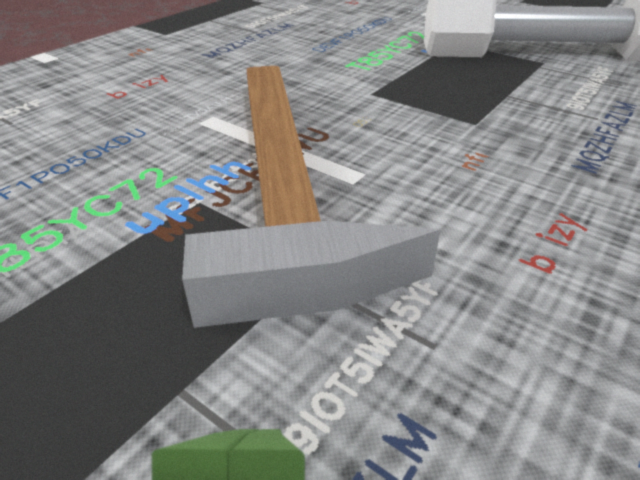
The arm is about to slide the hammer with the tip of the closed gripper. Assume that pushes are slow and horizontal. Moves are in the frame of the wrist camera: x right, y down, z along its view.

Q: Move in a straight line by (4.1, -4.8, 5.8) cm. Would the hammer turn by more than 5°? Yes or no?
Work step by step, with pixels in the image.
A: The push goes from (260, 451) to (384, 264).
In the image, it goes mostly up.
The center of mass is at (289, 250). Projected to the push's height, it's at (290, 261).
The push's line passes right of the center of mass.
Pushing up, right of the center of mass, turns it counterclockwise.
Answer: Yes
